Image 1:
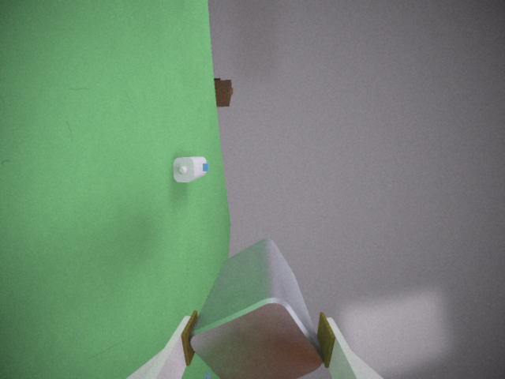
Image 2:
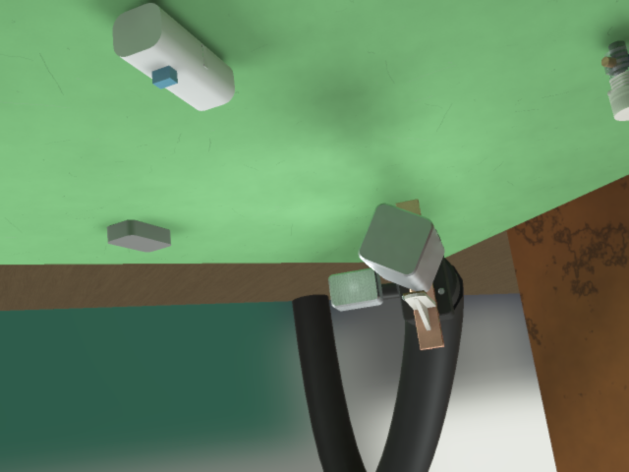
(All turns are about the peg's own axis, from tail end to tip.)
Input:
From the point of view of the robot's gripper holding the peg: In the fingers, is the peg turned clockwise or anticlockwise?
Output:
Anticlockwise
